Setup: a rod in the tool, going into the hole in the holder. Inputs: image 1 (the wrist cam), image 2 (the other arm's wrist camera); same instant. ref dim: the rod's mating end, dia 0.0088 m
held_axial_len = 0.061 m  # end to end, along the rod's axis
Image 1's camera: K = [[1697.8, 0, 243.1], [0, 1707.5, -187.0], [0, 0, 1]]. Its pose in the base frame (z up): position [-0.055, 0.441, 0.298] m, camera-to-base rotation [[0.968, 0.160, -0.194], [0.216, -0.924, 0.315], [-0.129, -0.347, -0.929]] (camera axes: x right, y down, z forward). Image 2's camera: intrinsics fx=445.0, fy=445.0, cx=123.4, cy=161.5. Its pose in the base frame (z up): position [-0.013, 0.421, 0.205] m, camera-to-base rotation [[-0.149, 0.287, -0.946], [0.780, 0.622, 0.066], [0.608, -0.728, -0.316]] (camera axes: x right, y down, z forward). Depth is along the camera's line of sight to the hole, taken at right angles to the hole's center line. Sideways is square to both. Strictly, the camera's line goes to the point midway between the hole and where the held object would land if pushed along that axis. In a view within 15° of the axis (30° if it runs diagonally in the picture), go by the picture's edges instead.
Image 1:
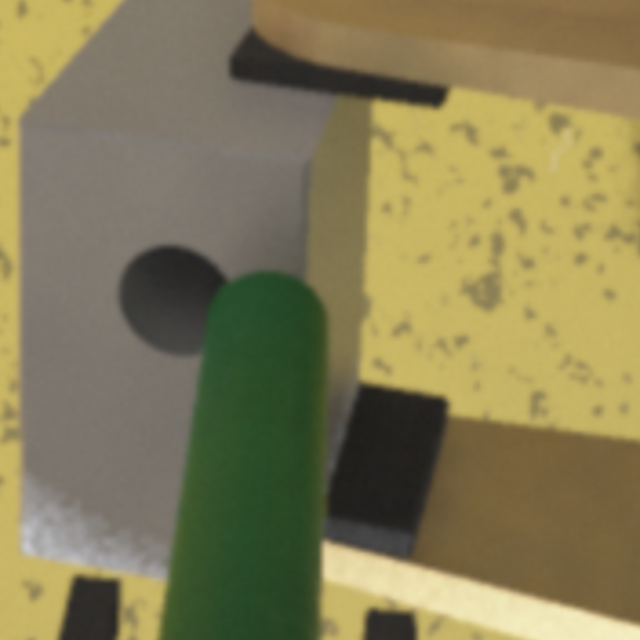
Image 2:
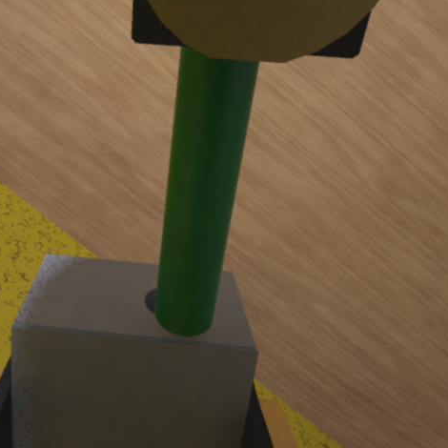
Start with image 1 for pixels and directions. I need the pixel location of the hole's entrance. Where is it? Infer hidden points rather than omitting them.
[176, 301]
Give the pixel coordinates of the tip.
[268, 325]
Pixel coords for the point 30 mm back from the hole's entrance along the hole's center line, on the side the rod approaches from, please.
[38, 563]
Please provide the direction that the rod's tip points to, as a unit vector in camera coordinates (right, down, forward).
[0.06, -0.25, 0.97]
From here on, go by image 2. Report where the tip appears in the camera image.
[183, 313]
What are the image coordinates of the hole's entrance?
[170, 302]
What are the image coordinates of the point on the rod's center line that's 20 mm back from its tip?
[199, 199]
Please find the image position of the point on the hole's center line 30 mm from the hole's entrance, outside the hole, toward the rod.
[190, 129]
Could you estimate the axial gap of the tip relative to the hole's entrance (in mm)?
4
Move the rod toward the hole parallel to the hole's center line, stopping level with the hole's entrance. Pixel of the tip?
[181, 333]
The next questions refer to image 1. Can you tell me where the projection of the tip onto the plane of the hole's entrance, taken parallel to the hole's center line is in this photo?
[278, 300]
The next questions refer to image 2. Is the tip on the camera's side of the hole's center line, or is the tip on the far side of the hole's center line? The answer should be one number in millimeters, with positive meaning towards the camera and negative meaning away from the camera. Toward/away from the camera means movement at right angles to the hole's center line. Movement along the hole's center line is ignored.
8
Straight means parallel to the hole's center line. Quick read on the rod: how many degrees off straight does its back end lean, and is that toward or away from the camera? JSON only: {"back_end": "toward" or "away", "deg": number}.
{"back_end": "toward", "deg": 10}
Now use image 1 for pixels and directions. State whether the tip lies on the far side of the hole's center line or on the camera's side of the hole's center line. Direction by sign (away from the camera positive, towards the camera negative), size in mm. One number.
-4
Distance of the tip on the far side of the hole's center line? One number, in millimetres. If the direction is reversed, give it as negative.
-4
